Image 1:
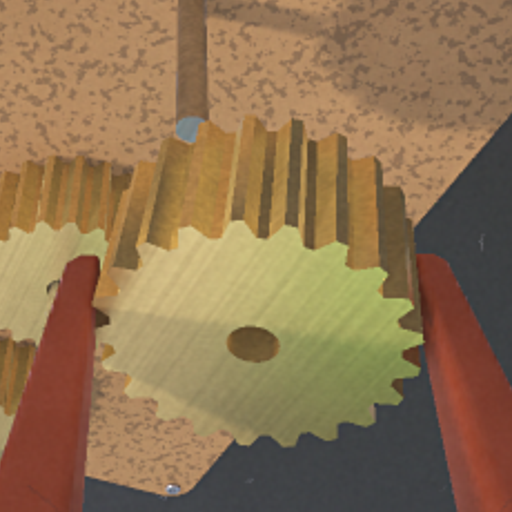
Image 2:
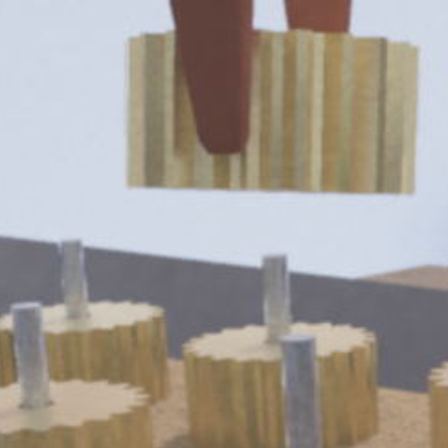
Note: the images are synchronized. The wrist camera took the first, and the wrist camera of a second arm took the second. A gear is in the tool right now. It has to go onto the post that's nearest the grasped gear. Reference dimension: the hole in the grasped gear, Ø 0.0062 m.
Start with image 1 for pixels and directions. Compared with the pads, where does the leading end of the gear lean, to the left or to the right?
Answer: right
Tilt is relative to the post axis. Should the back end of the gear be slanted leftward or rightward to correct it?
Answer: It should be slanted rightward.
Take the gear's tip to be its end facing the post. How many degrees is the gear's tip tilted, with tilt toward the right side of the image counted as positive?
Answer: 7°
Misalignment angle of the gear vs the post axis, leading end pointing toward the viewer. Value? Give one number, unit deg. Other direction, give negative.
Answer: -3
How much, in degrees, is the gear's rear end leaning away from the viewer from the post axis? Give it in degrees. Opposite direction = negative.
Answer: -3
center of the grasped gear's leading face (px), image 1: (263, 232)
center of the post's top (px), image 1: (192, 129)
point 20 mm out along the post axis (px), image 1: (192, 226)
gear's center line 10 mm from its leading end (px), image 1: (258, 289)
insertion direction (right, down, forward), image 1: [0.01, -0.61, 0.79]
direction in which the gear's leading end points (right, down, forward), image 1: [0.13, -0.57, 0.81]
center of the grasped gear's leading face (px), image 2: (270, 191)
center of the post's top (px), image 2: (298, 337)
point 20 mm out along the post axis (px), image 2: (290, 194)
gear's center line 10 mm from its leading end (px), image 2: (272, 113)
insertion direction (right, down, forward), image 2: [0.05, 0.96, 0.29]
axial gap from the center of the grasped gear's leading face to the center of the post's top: 21.4 mm
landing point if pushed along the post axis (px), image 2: (280, 350)
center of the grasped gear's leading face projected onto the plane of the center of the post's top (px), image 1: (254, 128)
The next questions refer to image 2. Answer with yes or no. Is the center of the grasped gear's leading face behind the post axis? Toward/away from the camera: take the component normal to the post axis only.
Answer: no
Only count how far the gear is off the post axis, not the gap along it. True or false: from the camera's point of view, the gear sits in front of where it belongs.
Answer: True
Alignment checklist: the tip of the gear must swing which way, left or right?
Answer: right
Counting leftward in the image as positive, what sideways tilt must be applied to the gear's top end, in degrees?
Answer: 4°
